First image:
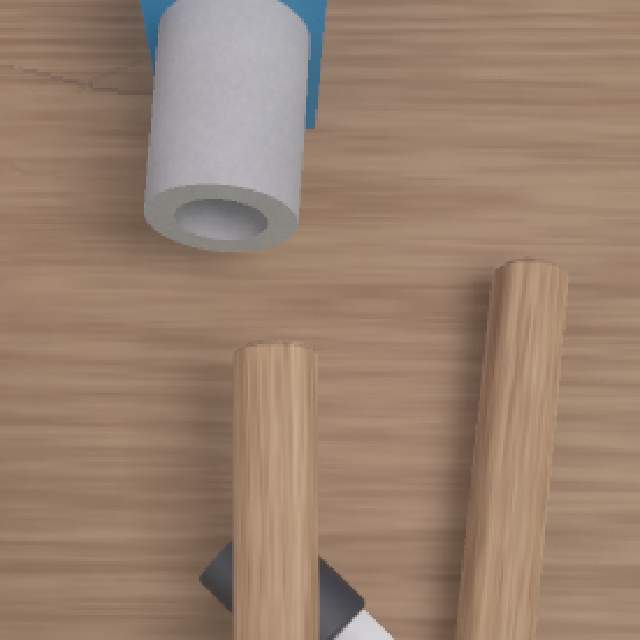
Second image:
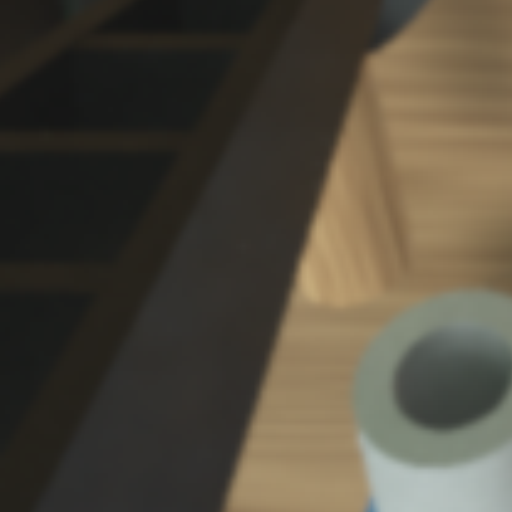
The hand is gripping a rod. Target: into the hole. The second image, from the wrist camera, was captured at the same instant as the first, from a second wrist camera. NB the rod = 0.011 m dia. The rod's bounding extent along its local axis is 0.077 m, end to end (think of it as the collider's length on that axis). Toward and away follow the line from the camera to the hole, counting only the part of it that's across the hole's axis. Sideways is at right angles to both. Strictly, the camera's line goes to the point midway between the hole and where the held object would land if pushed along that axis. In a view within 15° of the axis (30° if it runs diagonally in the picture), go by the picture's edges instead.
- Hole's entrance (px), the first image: [221, 220]
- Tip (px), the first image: [275, 348]
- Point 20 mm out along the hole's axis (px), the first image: [210, 367]
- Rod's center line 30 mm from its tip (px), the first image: [275, 577]
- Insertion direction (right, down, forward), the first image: [0.06, -0.99, 0.12]
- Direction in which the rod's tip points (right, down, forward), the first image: [0.00, -1.00, 0.07]
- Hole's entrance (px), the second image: [454, 375]
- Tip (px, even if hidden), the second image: [358, 265]
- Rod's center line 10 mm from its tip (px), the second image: [339, 197]
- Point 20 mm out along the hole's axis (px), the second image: [435, 258]
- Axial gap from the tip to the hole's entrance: 16.5 mm
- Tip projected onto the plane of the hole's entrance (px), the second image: [378, 361]
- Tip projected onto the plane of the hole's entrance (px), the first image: [283, 228]
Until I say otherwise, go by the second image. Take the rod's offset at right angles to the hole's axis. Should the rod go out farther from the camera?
No
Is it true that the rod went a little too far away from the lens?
Yes
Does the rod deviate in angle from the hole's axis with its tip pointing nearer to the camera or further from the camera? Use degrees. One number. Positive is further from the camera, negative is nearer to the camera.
-4
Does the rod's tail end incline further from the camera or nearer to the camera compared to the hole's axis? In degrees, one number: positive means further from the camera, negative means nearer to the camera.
+4
